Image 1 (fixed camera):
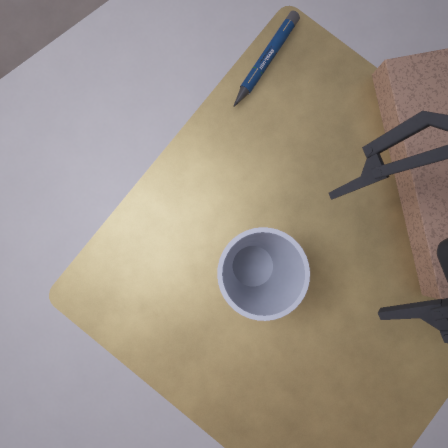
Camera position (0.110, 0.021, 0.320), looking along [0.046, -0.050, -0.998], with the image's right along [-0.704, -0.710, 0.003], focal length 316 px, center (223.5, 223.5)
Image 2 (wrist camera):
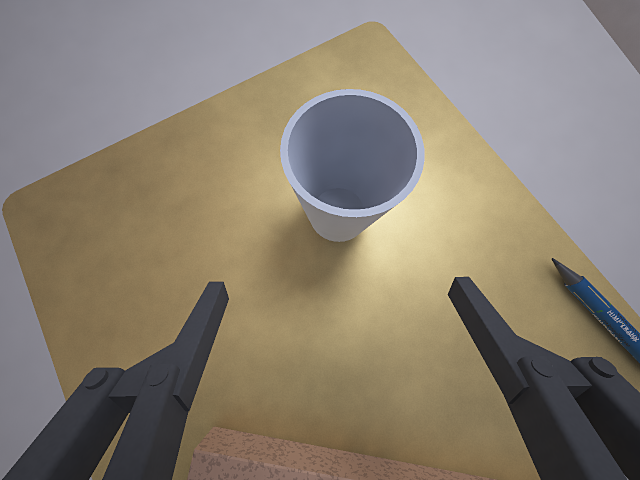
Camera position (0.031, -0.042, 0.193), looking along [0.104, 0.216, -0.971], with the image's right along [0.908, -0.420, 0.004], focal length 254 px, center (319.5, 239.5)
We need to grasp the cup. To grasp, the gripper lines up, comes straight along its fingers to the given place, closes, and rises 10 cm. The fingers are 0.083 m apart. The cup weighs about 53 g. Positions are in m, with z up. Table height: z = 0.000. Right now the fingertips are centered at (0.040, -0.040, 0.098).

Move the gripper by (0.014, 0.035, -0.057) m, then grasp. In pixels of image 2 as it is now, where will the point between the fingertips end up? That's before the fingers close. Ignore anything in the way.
(328, 231)

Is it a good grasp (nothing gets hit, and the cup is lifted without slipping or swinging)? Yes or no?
No

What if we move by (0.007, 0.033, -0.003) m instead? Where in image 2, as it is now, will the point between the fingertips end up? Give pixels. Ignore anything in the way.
(319, 208)

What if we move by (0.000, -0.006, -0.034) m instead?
(339, 303)

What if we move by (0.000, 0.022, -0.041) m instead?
(315, 255)

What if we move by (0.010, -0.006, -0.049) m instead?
(354, 295)

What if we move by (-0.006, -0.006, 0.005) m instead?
(333, 311)

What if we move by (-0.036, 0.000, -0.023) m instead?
(261, 326)

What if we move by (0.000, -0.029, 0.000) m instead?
(375, 365)

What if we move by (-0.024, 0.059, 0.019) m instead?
(201, 154)
